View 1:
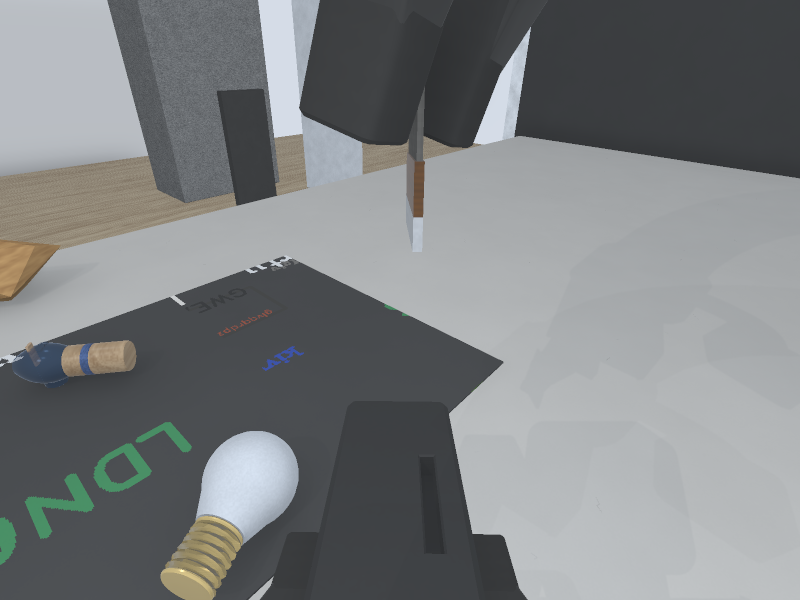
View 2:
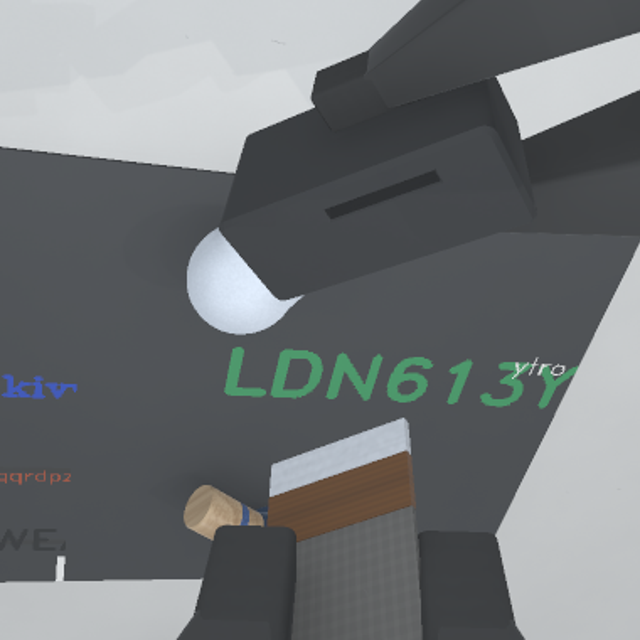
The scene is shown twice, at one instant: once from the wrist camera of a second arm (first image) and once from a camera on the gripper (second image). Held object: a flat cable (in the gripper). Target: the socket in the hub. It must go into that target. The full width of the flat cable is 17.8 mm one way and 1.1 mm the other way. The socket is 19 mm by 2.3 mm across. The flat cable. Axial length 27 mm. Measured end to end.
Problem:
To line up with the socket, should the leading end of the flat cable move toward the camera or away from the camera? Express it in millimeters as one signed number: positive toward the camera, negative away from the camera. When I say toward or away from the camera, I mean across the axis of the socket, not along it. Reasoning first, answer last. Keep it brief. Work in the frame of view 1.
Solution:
View 1: leading end at (412, 234), socket at (430, 496)
View 2: leading end at (338, 444), socket at (380, 196)
Let g be the gap along the axis, d the offset away from view 1's camera, and s the offset to the right in view 1
s ≈ -3.6 mm
In view 1 it looks 32.0 mm out along the axis: 0.75 g + 0.66 d + 0.02 s = 32.0
In view 2 it looks -3.6 mm across the axis (right is positive): -0.91 d - 0.42 s = -3.6
Solving: g = 37.8 mm, d = 5.6 mm
Answer: 5.6
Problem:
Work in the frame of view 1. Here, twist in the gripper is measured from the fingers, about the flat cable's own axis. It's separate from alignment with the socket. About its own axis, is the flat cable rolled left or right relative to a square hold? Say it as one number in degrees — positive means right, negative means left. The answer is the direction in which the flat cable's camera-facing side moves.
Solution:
30
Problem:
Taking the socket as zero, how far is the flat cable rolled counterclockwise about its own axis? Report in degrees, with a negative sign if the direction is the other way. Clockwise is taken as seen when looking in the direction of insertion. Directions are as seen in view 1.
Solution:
2
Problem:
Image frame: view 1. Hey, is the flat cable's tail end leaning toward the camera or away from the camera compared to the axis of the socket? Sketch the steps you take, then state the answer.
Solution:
If it were straight, the flat cable would be seen about 82° from end-on
It's seen about 77° from end-on
Its tail end leans 82 - 77 = 5° toward the camera, so its leading end points away from the camera
Answer: toward
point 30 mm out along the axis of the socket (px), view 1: (438, 301)
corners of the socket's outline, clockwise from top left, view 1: (419, 455), (433, 455), (444, 552), (426, 551)
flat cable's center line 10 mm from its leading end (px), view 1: (414, 156)
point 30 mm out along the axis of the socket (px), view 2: (373, 360)
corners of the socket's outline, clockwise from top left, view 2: (323, 211), (434, 171), (440, 182), (330, 220)
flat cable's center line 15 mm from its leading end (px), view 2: (338, 581)
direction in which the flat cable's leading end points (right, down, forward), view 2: [-0.02, -0.56, 0.83]
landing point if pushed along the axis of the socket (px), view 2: (356, 222)
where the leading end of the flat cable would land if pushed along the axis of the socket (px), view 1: (407, 469)
